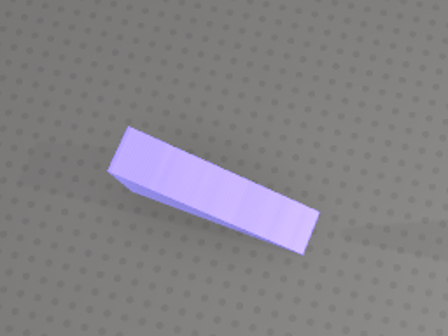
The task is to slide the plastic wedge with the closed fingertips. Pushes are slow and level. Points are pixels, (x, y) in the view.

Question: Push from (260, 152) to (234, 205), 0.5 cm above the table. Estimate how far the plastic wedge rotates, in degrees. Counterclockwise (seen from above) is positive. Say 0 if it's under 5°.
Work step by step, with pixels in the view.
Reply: In the view, it goes mostly down.
The center of mass is at (195, 186). Projected to the push's height, it's at (198, 190).
The push's line passes right of the center of mass.
Pushing down, right of the center of mass, turns it clockwise.
Answer: -29
